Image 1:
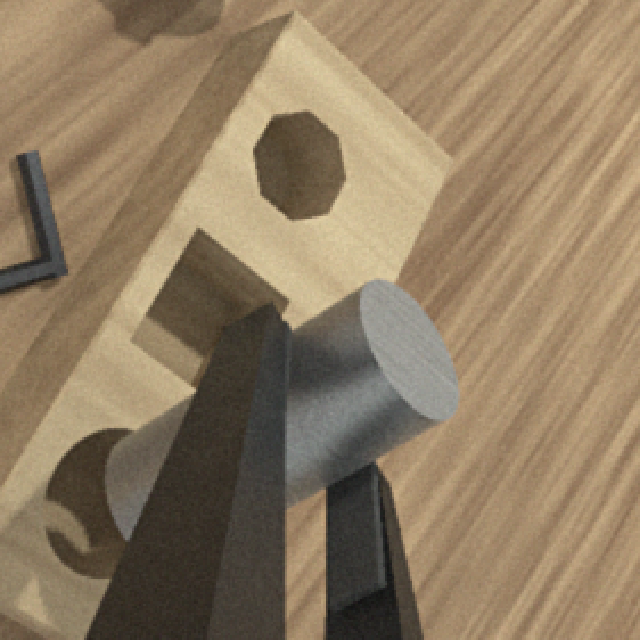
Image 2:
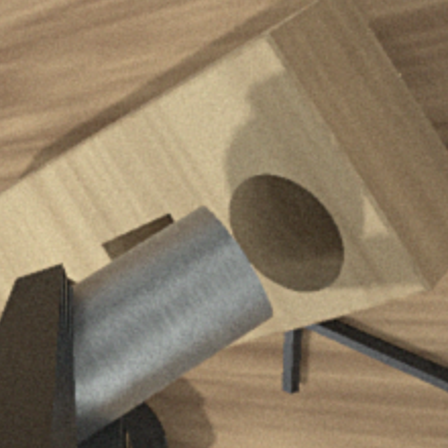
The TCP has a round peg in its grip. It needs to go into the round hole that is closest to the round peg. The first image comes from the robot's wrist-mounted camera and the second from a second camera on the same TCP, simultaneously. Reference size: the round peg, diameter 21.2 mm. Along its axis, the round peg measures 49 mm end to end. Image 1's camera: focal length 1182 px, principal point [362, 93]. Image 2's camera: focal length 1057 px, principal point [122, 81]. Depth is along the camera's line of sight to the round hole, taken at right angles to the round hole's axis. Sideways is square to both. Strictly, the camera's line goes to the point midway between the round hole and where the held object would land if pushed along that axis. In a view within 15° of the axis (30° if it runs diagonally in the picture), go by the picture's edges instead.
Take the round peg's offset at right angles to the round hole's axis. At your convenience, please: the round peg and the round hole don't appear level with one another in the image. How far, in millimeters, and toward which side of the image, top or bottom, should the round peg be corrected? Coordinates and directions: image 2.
Toward the bottom, 2 mm

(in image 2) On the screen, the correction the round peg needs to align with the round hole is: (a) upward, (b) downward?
(b) downward

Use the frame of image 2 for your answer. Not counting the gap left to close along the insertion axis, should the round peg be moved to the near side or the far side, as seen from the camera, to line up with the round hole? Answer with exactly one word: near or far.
near

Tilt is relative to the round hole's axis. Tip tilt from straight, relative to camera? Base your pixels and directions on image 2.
32° toward the camera.
